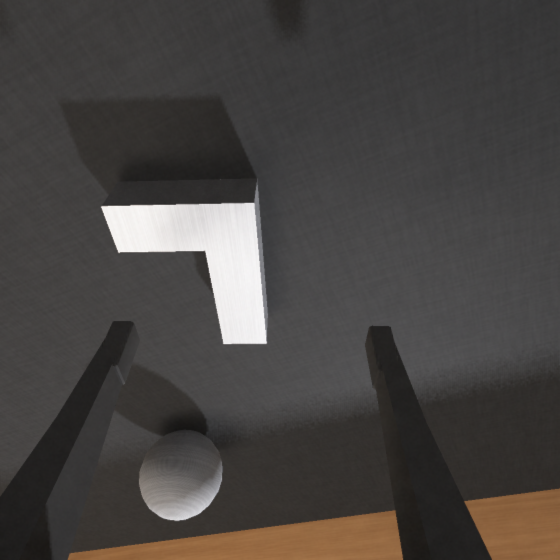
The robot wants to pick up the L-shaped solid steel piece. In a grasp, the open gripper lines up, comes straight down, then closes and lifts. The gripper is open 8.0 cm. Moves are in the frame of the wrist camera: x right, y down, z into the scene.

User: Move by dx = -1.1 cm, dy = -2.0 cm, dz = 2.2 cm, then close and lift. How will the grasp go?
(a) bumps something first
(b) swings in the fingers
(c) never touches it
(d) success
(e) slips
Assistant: c

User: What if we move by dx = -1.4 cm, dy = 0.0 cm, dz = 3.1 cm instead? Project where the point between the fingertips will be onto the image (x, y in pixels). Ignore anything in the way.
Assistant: [224, 323]

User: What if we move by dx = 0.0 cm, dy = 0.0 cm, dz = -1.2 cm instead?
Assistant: [249, 338]

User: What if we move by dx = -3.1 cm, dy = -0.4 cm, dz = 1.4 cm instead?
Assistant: [174, 317]

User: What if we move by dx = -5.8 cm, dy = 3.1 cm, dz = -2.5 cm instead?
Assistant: [43, 454]

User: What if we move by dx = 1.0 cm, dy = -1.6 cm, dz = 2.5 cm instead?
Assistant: [280, 286]

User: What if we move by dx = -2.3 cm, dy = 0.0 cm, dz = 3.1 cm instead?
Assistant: [202, 323]

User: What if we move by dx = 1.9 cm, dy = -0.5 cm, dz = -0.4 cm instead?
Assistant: [306, 321]

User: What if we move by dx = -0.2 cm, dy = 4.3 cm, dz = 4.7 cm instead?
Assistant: [255, 412]
